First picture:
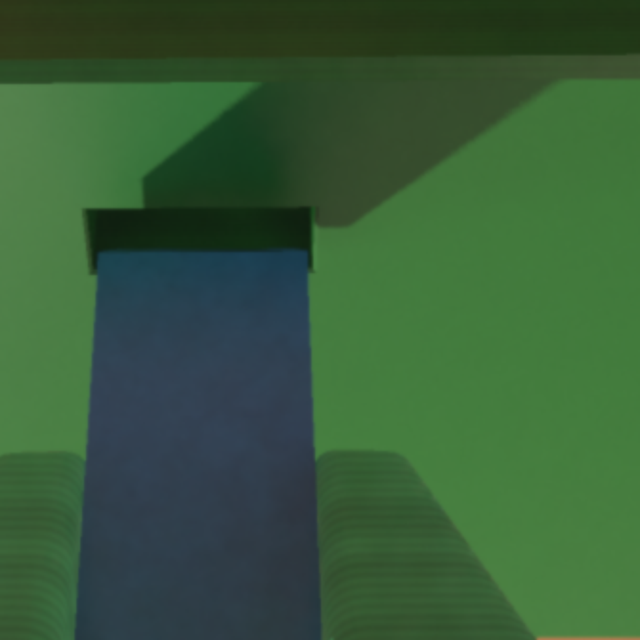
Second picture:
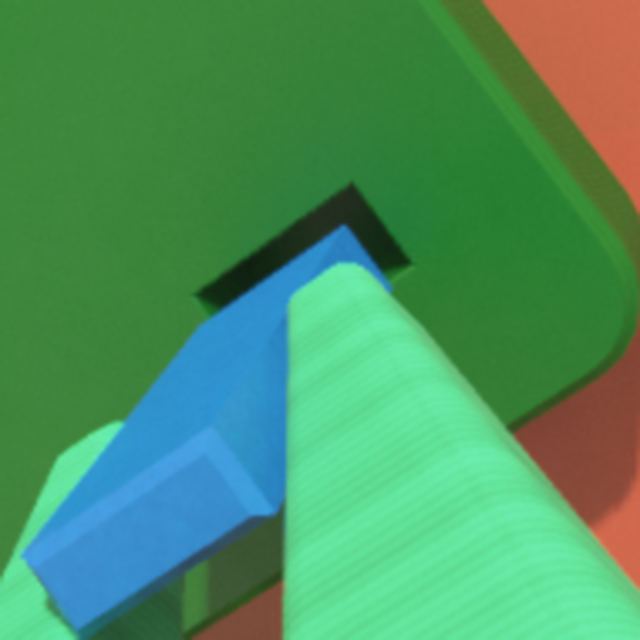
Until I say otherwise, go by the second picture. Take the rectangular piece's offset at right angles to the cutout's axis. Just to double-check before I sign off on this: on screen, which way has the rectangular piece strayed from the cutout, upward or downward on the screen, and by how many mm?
Downward, 1 mm
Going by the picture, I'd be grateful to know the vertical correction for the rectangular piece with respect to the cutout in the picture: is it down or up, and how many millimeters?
Up, 1 mm
